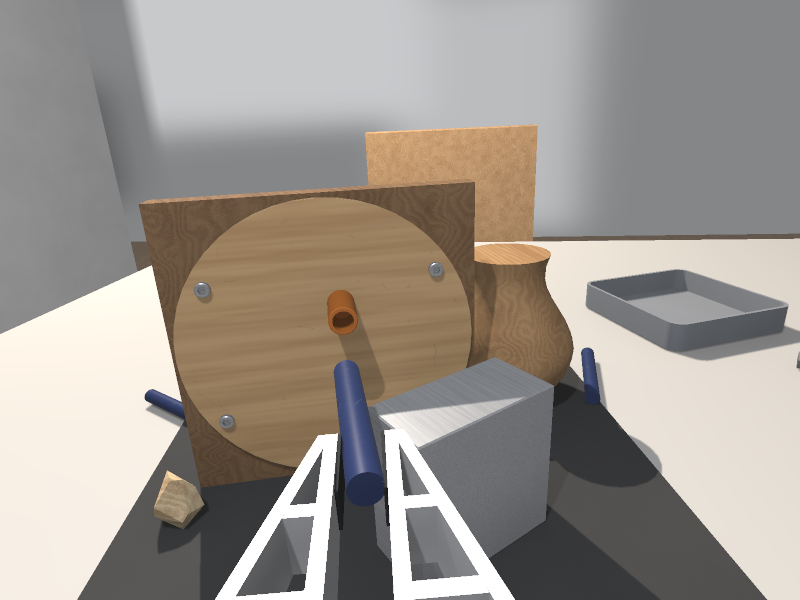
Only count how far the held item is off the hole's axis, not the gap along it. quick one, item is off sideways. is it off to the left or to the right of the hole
to the left

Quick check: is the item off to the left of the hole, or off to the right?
It's off to the left.

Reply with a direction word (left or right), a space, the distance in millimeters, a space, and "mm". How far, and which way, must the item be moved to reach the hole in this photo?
right 1.0 mm

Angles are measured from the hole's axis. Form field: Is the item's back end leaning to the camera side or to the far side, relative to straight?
The back end leans 4° to the camera side.

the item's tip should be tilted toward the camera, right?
yes

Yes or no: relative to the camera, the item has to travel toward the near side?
Yes

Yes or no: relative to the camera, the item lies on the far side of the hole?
Yes
